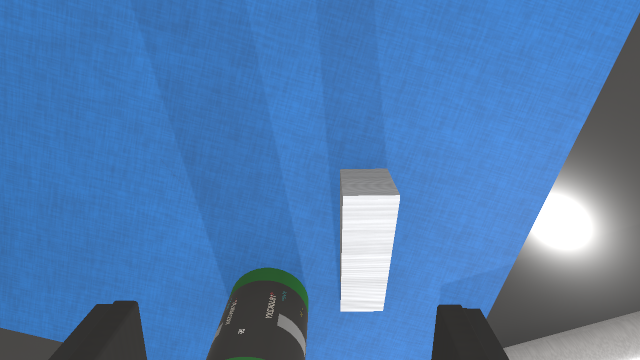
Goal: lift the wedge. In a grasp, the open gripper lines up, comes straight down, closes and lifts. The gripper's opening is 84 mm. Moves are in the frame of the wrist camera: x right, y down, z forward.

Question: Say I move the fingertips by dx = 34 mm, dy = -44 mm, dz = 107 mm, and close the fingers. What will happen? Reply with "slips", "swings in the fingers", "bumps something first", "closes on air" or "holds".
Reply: holds
